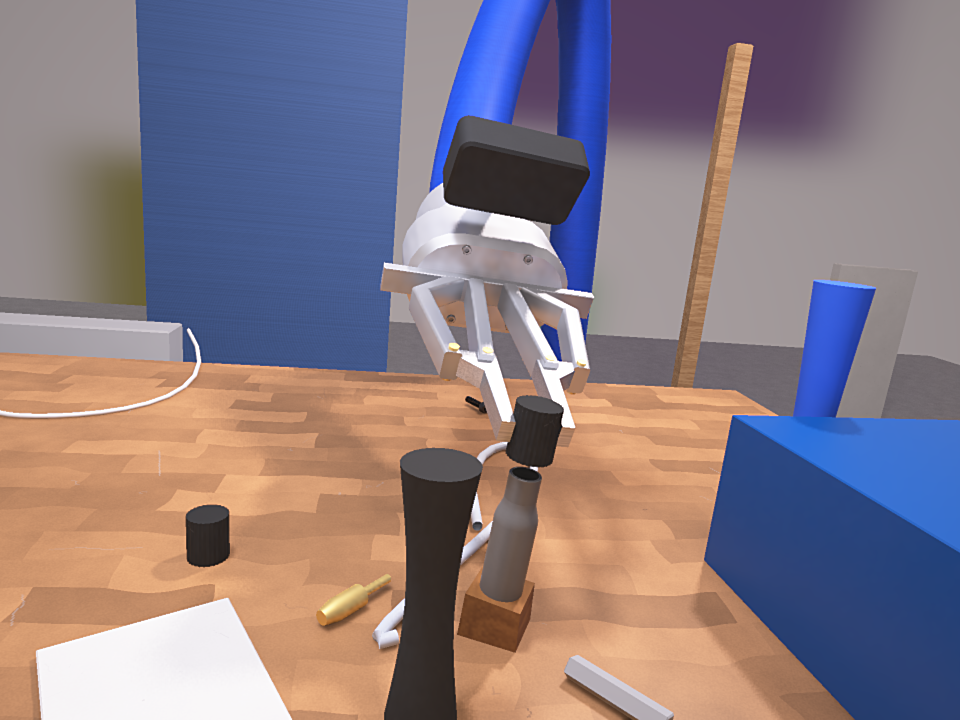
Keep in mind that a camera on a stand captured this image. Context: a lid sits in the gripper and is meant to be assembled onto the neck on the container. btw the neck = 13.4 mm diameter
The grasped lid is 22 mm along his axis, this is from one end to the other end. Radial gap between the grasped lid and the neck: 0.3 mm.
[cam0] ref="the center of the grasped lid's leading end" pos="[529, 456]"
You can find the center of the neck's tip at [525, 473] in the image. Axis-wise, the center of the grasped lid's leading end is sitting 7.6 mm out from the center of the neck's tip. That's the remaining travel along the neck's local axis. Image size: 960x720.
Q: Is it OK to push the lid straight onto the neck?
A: Yes. It's lined up and straight, so guide it straight on.
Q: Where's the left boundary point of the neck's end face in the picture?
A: [509, 470]
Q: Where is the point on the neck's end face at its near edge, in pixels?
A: [524, 480]
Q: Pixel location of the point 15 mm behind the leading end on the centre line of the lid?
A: [536, 421]
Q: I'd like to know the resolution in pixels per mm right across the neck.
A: 2.5
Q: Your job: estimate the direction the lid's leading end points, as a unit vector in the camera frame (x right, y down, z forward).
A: [-0.18, 0.95, 0.27]
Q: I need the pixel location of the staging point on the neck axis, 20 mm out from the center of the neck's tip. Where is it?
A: [535, 427]
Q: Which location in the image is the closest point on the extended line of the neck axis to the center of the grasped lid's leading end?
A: [529, 456]
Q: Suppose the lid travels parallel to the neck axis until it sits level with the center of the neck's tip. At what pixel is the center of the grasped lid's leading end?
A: [525, 473]
